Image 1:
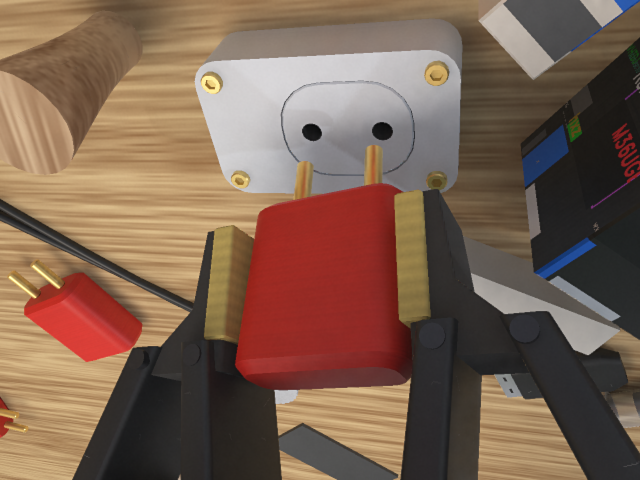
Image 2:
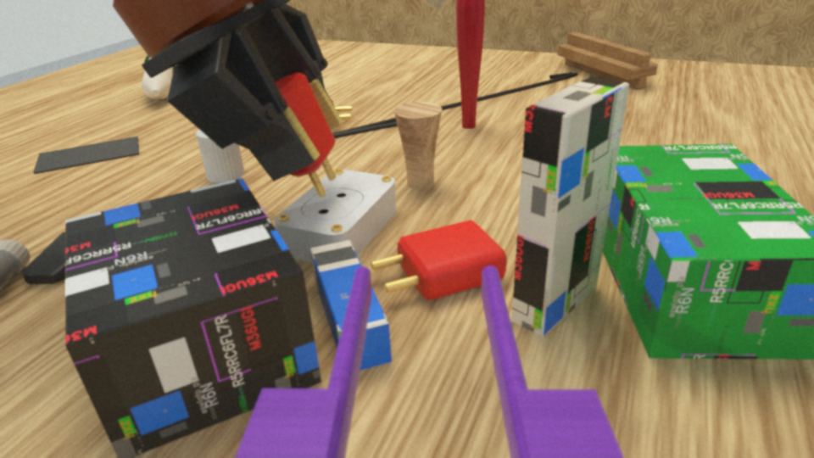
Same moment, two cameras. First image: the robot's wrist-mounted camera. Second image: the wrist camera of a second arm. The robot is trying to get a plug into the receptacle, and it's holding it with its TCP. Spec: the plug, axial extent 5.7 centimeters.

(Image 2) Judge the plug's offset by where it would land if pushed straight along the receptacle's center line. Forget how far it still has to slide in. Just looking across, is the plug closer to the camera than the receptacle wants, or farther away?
farther away
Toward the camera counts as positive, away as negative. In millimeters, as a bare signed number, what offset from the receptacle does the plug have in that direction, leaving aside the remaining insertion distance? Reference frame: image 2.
-1.7
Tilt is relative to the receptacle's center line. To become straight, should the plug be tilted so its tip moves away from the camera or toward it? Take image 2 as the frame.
It should be tilted so its tip moves away from the camera.
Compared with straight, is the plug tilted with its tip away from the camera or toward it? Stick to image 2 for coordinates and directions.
It's tilted with its tip toward the camera.
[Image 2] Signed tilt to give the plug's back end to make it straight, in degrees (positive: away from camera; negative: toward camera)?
-6°
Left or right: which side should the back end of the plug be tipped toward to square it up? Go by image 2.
Right
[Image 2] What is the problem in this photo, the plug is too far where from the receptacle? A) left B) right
A
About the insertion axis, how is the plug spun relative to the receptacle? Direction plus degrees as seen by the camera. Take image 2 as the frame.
CCW 14°
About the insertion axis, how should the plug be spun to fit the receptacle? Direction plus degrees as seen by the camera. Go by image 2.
CW 14°
